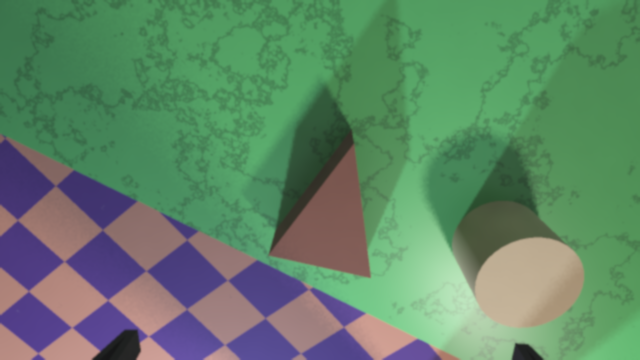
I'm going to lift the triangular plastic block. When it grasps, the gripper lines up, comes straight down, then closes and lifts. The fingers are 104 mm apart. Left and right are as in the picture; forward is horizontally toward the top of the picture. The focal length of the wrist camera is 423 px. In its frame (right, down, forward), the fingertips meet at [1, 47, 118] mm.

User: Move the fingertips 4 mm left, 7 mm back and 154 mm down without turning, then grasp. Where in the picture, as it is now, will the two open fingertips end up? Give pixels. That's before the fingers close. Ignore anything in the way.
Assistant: [240, 175] and [406, 180]

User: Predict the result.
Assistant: It's held firmly, and lifts cleanly.

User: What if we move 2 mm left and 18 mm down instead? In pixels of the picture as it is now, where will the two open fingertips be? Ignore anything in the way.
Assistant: [158, 301] and [483, 312]

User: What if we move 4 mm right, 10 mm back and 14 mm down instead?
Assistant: [176, 335] and [504, 347]

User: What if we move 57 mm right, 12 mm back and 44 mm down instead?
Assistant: [340, 288] and [614, 297]

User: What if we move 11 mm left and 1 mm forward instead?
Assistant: [99, 337] and [472, 350]

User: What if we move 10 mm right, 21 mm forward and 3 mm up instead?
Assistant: [162, 281] and [572, 295]

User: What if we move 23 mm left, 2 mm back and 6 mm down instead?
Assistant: [71, 329] and [422, 342]
